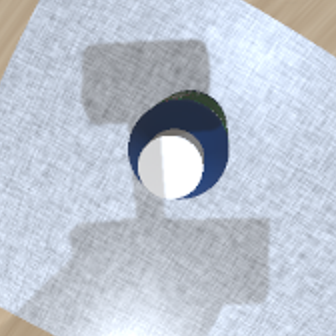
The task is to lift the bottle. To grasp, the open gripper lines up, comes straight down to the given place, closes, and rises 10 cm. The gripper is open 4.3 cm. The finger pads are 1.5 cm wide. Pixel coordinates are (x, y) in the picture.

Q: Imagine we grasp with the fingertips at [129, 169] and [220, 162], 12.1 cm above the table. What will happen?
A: It's held firmly, and lifts cleanly.
